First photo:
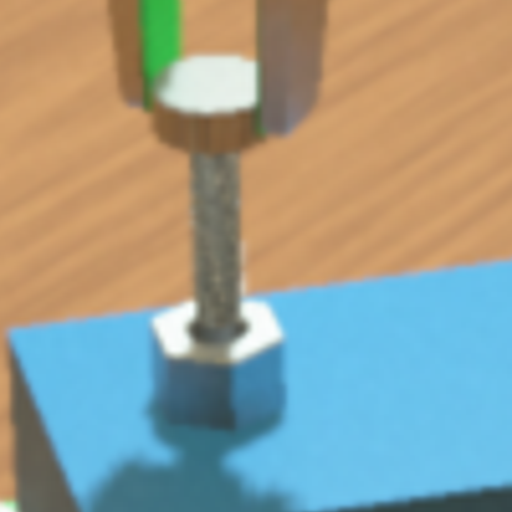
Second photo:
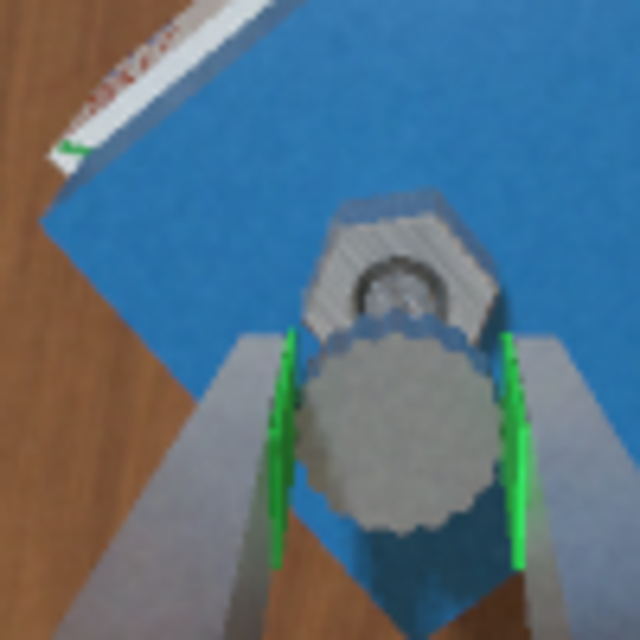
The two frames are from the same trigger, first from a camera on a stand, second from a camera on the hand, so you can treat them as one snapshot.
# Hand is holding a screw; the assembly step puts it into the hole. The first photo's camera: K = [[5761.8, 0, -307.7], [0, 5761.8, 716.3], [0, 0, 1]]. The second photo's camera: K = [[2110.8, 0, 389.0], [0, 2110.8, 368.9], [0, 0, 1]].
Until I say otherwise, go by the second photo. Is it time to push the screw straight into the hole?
Yes. It's lined up and straight, so guide it straight in.
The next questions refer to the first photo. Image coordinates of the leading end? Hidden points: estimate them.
(218, 315)
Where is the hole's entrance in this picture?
(217, 327)
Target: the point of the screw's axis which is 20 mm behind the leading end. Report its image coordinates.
(214, 166)
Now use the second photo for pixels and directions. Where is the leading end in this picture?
(400, 306)
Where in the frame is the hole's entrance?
(400, 306)
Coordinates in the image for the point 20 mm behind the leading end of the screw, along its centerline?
(399, 384)
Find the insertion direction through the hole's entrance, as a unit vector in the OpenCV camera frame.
[0.01, -0.31, 0.95]
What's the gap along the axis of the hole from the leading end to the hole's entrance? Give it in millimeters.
1 mm
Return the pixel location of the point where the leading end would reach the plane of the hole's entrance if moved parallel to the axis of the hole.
(400, 301)
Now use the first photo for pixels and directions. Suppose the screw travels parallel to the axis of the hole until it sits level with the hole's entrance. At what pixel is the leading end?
(218, 326)
